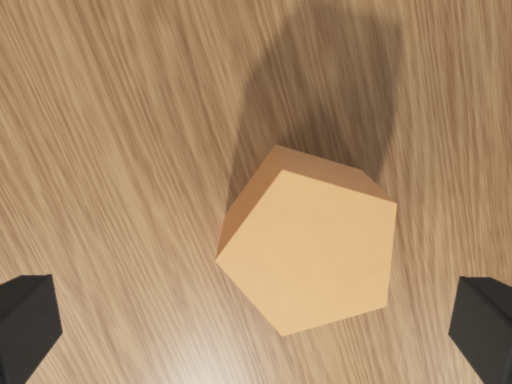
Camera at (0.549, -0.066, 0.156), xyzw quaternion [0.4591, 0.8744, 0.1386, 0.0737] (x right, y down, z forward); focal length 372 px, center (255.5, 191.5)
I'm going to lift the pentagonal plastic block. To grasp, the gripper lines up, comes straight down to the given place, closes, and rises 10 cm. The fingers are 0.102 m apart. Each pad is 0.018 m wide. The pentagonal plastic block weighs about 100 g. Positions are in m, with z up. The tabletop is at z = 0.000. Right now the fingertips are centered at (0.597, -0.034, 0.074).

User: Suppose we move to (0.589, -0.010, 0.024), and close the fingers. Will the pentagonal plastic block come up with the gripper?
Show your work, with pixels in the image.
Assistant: Open fingertips: (186, 244) and (446, 245)
Their height above the table: 0.024 m
Way in: clear.
The fingers overlap it by 0.018 m from their tips.
Width at the pads: 0.060 m
Once gripped, the pads press on it head-on.
Weight: about 100 g
Center of mass: (304, 233), 0.004 m horizontally from the middle of where it's gripped
The pads can hold that.
Answer: Yes.

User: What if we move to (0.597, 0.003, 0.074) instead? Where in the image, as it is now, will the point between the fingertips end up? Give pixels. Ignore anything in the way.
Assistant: (363, 368)

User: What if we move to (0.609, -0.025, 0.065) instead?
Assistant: (257, 330)

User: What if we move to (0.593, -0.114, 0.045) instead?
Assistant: (36, 103)

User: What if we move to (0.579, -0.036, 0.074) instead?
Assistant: (289, 248)

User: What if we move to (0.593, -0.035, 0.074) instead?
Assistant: (260, 292)

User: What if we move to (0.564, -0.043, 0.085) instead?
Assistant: (308, 201)
